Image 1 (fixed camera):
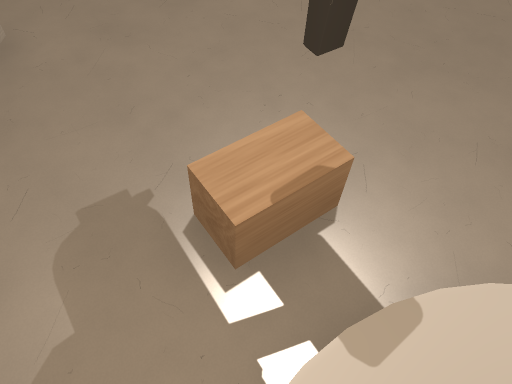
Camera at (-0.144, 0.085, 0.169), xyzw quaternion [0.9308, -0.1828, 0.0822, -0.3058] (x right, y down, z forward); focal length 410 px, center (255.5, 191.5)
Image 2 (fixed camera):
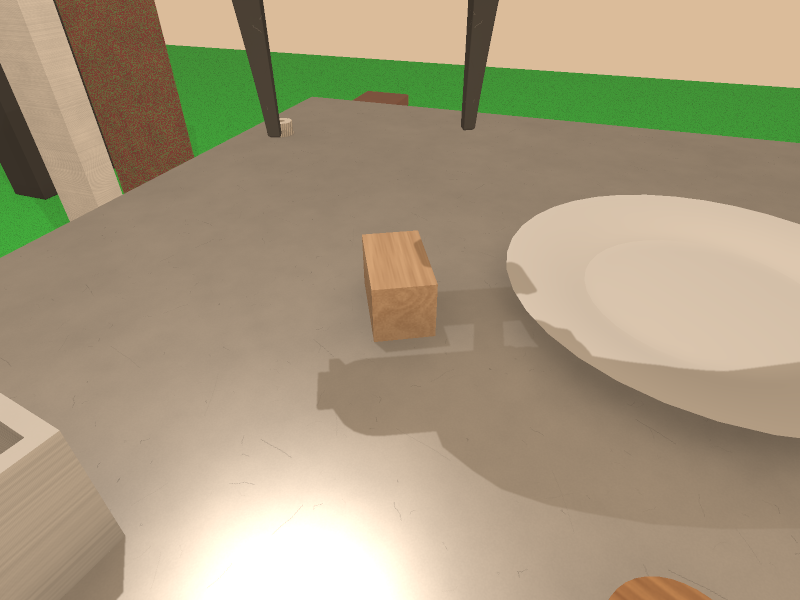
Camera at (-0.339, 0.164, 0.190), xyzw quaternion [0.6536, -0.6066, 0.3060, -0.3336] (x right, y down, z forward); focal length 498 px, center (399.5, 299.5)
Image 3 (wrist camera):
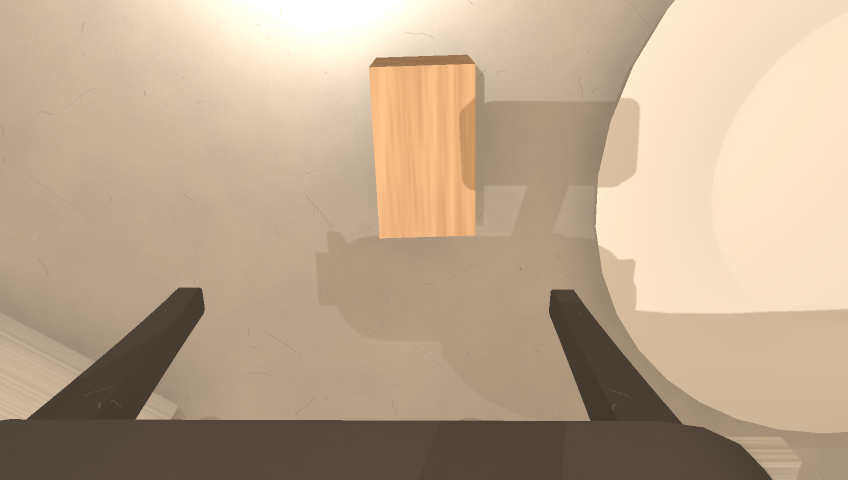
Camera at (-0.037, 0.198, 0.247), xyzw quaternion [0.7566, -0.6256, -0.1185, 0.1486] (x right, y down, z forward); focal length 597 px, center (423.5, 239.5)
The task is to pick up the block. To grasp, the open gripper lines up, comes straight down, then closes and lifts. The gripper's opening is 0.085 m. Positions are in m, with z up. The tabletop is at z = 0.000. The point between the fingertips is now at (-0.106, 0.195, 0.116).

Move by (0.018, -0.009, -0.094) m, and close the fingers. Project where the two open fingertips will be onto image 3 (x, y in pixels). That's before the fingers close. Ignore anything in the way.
(313, 147) and (536, 149)

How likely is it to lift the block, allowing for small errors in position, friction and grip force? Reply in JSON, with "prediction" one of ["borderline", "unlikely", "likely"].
{"prediction": "likely"}
